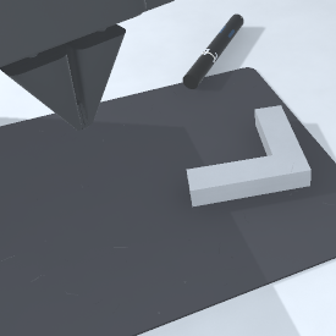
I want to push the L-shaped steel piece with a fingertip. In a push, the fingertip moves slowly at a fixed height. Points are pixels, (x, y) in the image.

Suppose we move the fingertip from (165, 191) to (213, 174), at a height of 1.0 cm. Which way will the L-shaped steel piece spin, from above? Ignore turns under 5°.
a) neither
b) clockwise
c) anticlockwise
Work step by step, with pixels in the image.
In the image, it goes mostly right.
The center of mass is at (261, 159).
The push's line passes through the center of mass.
Pushing right, through the center of mass, slides it with almost no turn.
Answer: a
